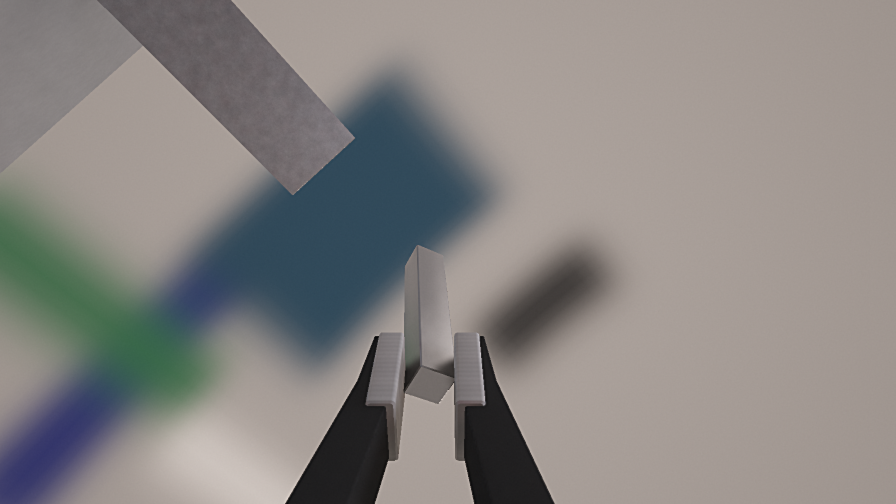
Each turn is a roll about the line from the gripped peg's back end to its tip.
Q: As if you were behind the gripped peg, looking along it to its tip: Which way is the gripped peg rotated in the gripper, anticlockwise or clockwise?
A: Clockwise

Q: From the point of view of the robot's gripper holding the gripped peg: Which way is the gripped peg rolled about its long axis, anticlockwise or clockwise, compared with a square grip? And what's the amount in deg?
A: 28° clockwise

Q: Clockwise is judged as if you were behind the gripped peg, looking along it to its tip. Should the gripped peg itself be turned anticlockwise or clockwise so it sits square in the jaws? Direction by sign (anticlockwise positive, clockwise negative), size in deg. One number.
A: +28

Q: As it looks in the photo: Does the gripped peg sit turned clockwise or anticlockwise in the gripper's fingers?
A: Clockwise
